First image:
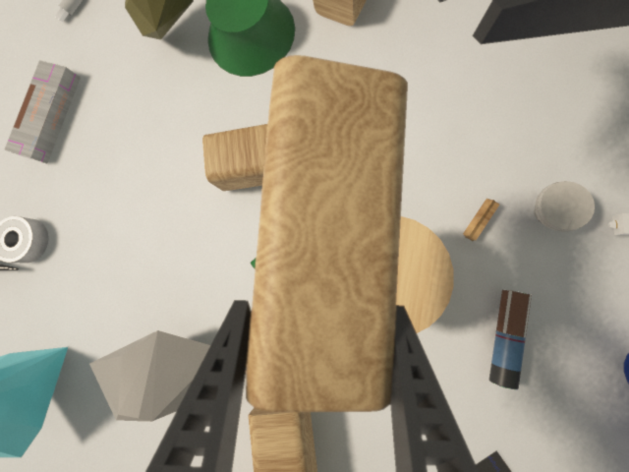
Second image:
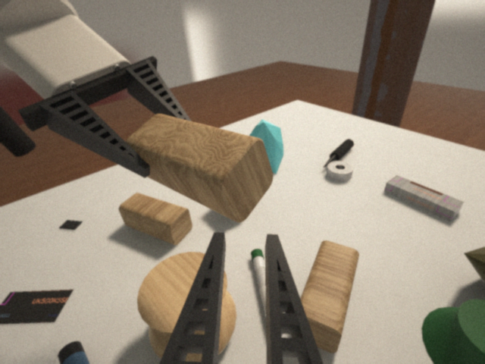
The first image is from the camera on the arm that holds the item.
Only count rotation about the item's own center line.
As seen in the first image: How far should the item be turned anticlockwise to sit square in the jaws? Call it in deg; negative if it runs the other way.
12
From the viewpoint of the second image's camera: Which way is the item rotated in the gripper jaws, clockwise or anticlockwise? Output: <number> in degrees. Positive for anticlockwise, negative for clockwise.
12
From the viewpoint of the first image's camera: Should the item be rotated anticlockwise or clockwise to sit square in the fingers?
anticlockwise
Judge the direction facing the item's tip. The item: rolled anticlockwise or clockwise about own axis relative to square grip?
anticlockwise
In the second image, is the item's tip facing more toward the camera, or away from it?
toward
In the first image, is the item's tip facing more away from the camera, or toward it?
away
